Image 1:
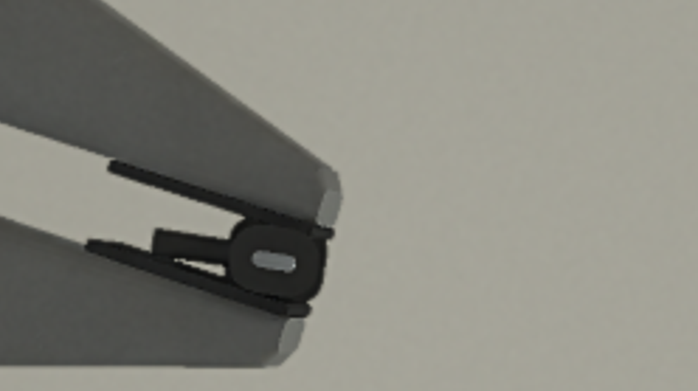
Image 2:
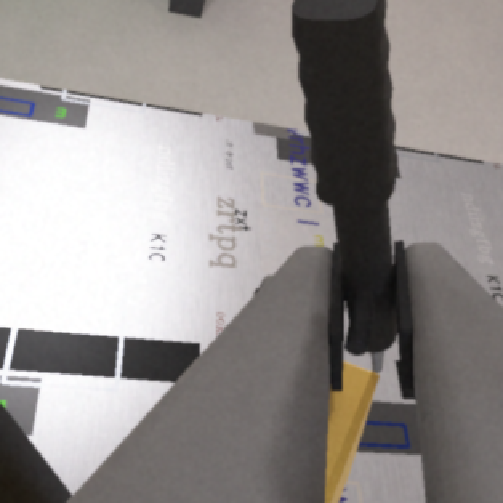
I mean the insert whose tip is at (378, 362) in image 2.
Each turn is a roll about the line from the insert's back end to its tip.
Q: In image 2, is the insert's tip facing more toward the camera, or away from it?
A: away
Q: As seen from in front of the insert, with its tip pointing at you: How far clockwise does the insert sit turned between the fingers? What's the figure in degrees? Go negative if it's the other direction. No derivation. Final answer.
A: -8.0
